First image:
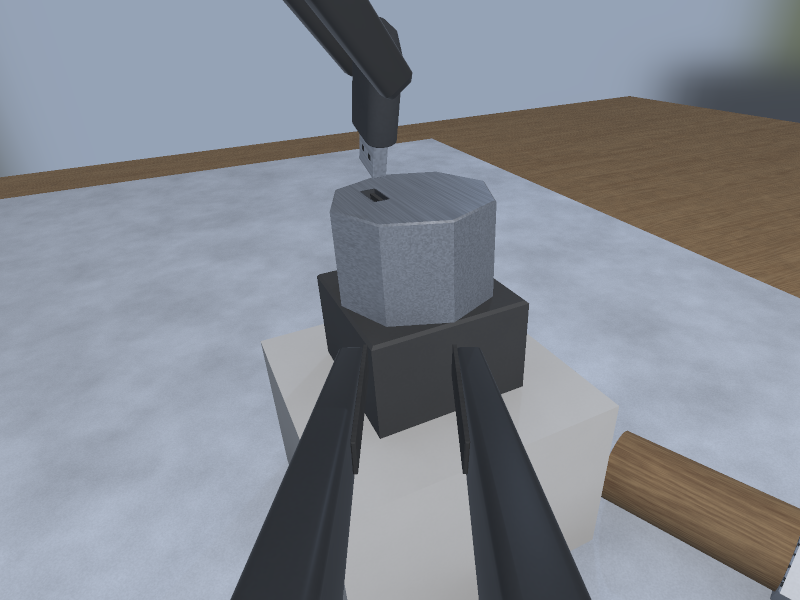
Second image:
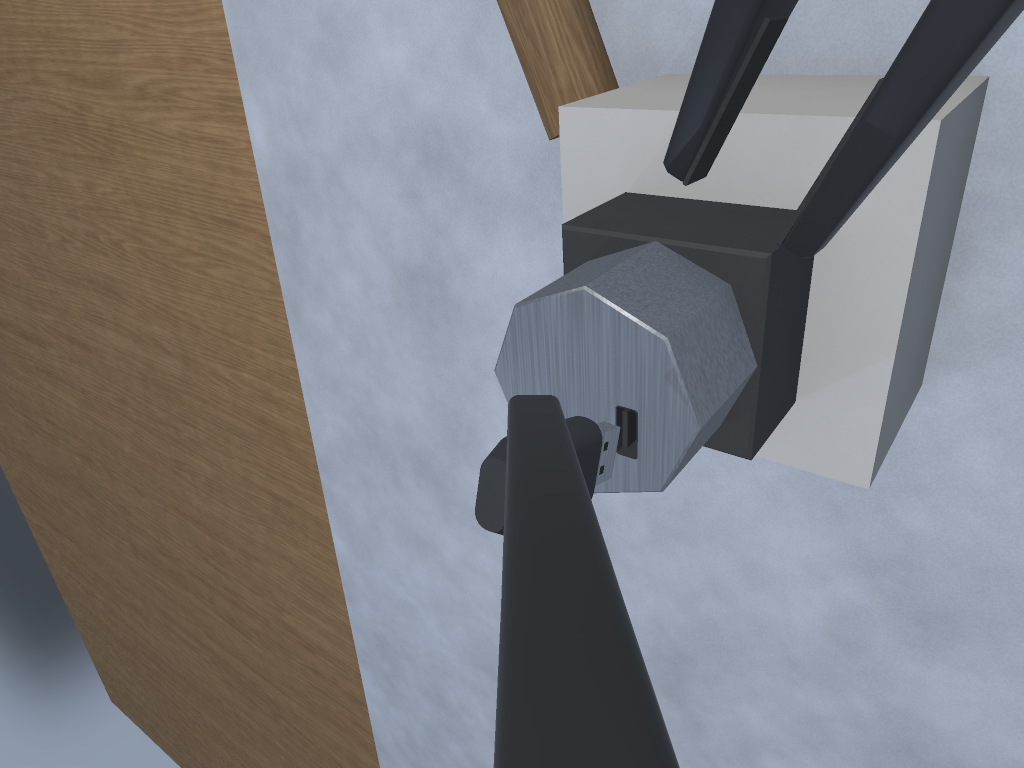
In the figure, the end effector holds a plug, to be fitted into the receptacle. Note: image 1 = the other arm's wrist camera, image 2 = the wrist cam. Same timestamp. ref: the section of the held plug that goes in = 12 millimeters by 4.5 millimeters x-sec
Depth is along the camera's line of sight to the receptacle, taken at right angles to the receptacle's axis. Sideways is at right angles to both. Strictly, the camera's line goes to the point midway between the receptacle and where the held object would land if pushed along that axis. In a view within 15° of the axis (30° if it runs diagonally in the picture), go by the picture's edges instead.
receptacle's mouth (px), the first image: (374, 195)
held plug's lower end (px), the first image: (372, 167)
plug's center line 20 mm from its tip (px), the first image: (375, 106)
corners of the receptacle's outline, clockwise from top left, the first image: (360, 191), (374, 188), (389, 199), (374, 201)
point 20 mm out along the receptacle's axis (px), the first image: (369, 131)
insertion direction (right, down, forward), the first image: [0.05, 0.87, 0.49]
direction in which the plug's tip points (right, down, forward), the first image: [-0.09, 0.68, 0.72]
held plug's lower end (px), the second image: (607, 449)
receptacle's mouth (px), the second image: (626, 432)
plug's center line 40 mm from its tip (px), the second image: (498, 492)
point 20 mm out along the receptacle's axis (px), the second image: (579, 477)
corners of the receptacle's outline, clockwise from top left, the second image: (617, 406), (636, 411), (636, 458), (617, 452)
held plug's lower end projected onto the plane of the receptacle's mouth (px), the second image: (627, 430)
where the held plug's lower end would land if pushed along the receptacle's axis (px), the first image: (374, 195)

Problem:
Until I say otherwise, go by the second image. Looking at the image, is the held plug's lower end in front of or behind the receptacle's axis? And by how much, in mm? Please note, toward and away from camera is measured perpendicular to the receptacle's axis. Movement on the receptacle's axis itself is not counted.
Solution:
in front, 1 mm

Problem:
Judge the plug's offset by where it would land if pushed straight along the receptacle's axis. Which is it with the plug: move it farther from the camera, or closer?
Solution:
Move it farther from the camera, 1 mm.

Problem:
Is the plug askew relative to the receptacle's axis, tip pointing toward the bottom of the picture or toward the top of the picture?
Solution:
down

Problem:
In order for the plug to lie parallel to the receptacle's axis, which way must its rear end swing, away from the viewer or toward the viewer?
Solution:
away

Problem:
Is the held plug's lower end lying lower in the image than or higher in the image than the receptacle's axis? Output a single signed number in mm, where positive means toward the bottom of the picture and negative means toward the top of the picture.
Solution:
0

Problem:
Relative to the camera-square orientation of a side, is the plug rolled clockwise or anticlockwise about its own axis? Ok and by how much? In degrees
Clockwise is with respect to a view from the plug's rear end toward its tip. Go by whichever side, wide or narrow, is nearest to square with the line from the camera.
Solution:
clockwise, 36.0°

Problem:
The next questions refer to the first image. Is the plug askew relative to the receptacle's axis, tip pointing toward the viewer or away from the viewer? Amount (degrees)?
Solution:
away, 18.0°

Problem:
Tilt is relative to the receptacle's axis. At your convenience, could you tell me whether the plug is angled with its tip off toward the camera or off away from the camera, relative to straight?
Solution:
Away
